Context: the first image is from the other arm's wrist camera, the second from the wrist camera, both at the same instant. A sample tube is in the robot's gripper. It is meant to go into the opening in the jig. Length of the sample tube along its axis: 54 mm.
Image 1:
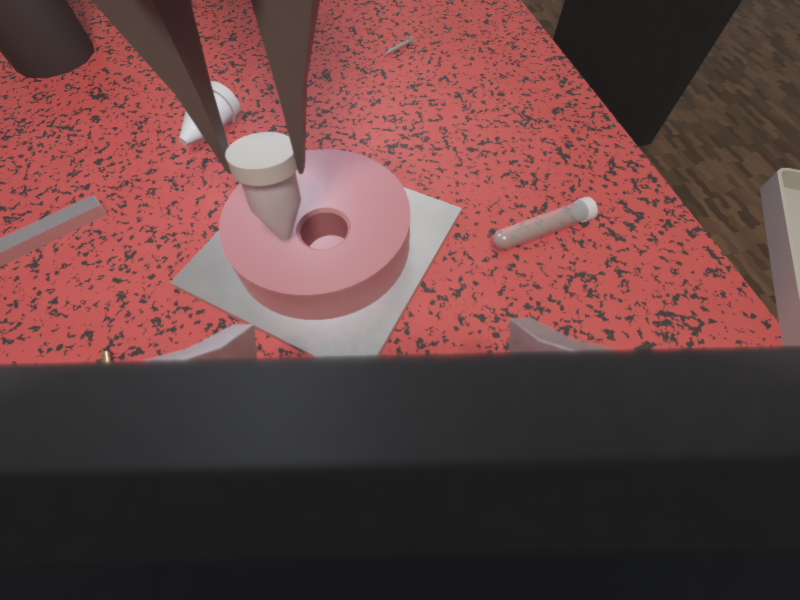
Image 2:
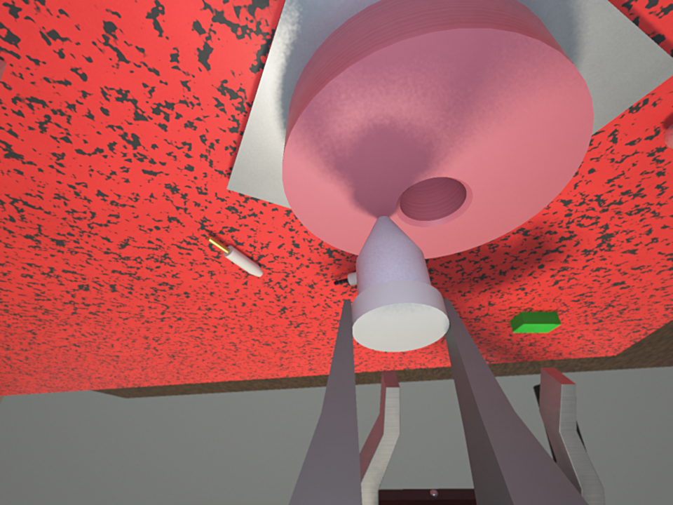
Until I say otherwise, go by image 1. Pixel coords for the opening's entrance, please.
[323, 228]

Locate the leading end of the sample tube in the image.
[285, 236]

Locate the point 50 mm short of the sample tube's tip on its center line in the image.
[262, 156]

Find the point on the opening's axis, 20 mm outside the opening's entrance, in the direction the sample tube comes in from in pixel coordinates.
[317, 203]

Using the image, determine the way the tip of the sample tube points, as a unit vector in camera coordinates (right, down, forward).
[0.02, 0.64, 0.77]

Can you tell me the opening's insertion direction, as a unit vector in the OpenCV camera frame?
[0.02, 0.51, 0.86]

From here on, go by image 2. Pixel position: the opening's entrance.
[433, 204]

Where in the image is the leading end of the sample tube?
[383, 221]

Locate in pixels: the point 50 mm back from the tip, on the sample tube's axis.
[398, 320]

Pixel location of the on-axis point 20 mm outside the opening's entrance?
[441, 242]

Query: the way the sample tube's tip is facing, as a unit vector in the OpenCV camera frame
[-0.01, -0.74, 0.67]

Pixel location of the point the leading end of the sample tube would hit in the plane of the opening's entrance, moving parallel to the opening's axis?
[383, 217]

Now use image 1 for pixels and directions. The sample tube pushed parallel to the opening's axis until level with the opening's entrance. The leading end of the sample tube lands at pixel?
[286, 239]

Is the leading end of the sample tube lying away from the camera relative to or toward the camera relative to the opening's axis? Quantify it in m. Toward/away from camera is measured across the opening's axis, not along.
toward, 0.0008 m

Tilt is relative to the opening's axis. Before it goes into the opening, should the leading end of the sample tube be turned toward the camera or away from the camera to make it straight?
away

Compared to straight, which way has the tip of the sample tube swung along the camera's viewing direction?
Toward the camera

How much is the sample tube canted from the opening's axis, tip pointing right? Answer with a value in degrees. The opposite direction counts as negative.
-3

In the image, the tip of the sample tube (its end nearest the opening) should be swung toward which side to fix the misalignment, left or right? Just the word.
right
